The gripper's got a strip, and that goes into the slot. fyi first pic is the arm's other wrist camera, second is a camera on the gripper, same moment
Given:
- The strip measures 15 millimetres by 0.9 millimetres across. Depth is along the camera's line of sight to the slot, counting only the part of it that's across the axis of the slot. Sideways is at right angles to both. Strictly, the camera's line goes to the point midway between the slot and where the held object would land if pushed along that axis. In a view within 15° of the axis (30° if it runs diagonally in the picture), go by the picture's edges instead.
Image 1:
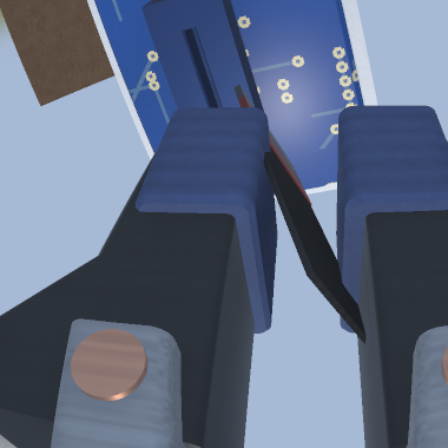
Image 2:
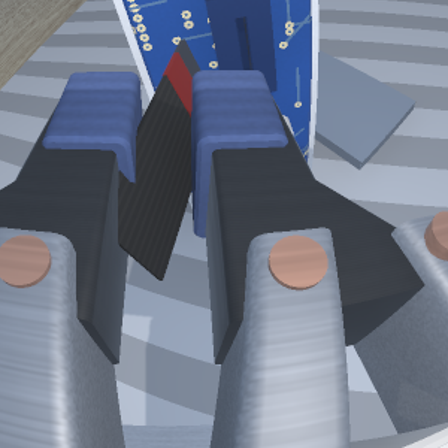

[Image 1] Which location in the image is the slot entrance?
x=204, y=76
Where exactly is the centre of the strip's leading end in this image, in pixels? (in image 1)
x=264, y=128
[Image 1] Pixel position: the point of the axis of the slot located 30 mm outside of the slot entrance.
x=142, y=185
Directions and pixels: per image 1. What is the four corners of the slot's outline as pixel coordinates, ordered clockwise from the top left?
x=183, y=31, x=194, y=28, x=225, y=119, x=214, y=121
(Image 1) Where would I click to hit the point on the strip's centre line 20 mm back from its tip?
x=302, y=215
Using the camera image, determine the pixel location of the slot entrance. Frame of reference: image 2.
x=245, y=50
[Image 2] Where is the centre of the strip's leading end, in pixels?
x=200, y=73
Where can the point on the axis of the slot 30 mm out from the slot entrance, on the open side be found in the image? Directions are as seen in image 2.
x=279, y=162
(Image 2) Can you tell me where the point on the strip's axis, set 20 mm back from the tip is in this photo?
x=167, y=159
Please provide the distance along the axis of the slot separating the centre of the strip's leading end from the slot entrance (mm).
11.7
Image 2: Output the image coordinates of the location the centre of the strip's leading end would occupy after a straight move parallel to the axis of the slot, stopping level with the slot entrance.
x=195, y=38
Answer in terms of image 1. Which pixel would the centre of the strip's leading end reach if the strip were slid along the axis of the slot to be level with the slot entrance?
x=273, y=93
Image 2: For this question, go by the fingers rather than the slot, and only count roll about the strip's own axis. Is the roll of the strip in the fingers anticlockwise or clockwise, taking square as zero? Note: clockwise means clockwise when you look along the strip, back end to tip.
anticlockwise
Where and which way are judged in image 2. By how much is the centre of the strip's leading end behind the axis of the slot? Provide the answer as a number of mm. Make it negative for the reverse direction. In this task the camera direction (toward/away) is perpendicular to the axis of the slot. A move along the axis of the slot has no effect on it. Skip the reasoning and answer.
-5.7
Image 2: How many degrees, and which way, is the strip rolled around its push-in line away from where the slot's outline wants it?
14° counterclockwise.
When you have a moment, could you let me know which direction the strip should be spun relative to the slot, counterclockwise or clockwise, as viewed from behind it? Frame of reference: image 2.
Clockwise
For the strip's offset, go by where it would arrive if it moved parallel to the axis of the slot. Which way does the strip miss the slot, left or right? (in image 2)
left
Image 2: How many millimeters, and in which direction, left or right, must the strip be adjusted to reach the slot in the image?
9.6 mm, right
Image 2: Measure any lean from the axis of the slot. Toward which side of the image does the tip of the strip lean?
Right
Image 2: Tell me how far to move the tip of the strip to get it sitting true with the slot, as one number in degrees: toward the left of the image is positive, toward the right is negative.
17°
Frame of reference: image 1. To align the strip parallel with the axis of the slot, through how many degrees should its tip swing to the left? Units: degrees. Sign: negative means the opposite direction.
-15
